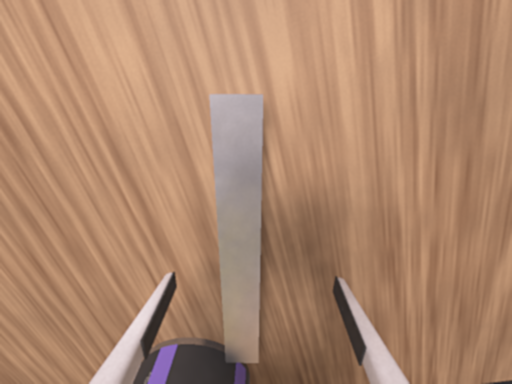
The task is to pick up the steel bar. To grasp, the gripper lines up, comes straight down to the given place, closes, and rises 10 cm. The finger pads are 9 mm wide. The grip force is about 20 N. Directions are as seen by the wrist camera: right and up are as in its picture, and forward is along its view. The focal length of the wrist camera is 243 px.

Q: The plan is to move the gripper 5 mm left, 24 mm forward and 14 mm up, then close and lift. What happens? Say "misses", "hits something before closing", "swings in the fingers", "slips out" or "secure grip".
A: secure grip

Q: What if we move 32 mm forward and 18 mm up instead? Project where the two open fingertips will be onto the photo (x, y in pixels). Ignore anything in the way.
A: (194, 226) and (315, 229)
